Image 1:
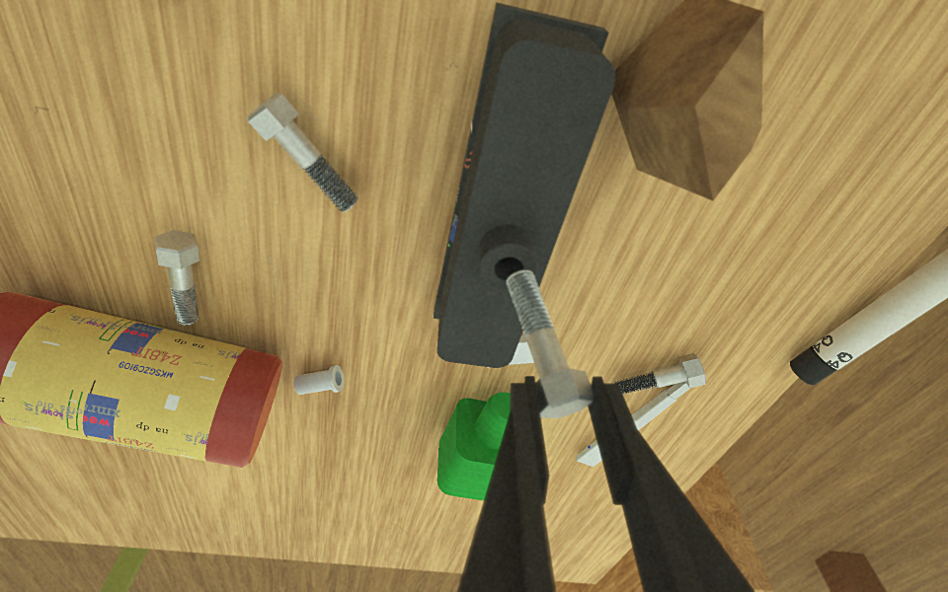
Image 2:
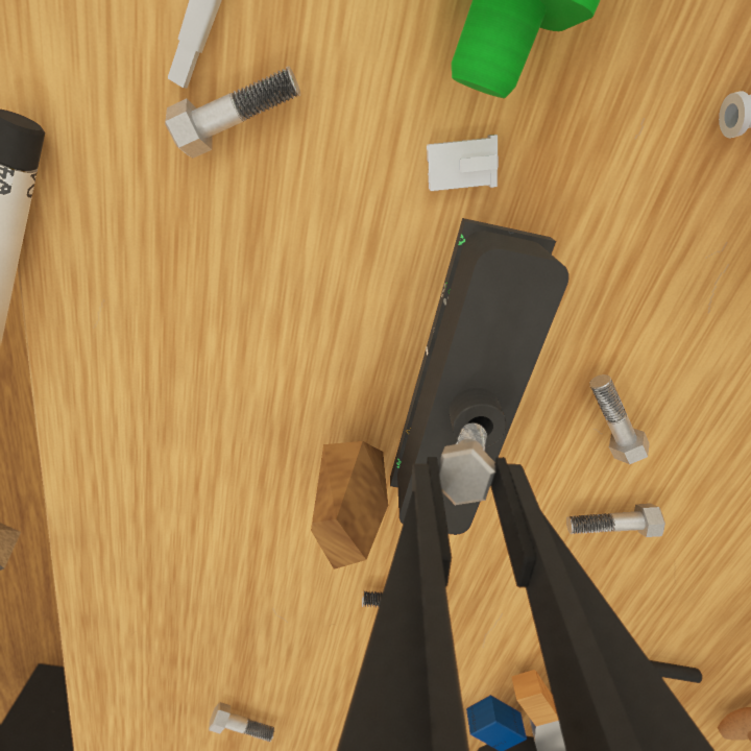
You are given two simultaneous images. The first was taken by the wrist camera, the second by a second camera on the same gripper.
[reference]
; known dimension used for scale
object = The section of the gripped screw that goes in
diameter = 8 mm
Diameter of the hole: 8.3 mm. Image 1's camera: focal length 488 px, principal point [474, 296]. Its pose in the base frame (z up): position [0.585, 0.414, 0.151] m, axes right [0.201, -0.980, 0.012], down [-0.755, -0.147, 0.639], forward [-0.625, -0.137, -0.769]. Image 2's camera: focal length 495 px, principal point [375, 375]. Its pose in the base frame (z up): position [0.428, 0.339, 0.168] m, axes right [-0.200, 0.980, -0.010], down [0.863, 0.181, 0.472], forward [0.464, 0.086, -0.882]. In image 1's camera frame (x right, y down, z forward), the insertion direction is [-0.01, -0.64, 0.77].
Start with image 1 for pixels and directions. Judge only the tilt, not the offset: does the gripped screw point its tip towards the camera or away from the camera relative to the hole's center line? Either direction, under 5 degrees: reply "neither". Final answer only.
towards

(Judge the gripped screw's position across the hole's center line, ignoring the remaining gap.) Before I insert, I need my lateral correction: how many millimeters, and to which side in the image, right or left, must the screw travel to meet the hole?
2.7 mm, left

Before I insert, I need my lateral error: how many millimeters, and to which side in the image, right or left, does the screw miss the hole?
2.7 mm, right
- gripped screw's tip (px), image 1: [519, 277]
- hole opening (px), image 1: [508, 269]
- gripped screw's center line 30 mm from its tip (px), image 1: [555, 377]
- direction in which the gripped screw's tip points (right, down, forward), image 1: [-0.25, -0.83, 0.49]
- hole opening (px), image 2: [479, 427]
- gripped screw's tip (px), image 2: [473, 435]
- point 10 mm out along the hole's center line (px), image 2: [485, 446]
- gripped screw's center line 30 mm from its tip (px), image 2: [466, 466]
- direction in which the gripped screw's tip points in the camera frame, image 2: [0.25, -0.14, 0.96]
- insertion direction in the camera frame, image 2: [0.01, -0.47, 0.88]
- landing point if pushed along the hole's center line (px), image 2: [471, 427]
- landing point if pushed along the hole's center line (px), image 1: [518, 268]

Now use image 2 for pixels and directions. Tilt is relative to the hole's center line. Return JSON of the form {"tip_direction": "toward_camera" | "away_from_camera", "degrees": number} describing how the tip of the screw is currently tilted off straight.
{"tip_direction": "away_from_camera", "degrees": 23}

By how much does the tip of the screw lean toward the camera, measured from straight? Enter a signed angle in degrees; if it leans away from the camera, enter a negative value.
-23°
